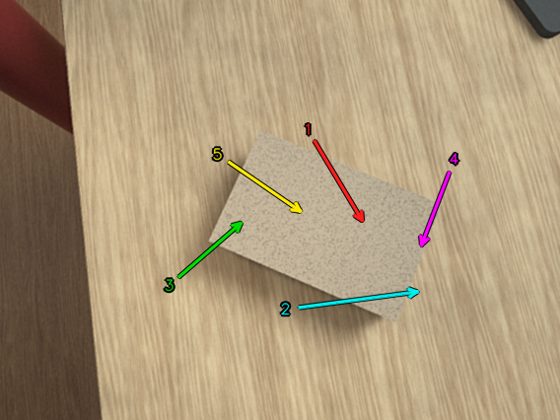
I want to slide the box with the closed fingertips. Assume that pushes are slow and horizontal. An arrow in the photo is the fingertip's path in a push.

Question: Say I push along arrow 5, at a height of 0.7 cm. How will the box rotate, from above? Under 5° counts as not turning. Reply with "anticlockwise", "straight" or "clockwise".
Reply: straight

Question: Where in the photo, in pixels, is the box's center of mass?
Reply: [324, 226]

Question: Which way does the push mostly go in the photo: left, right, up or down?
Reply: right

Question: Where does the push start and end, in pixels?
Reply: From [229, 162] to [300, 211]
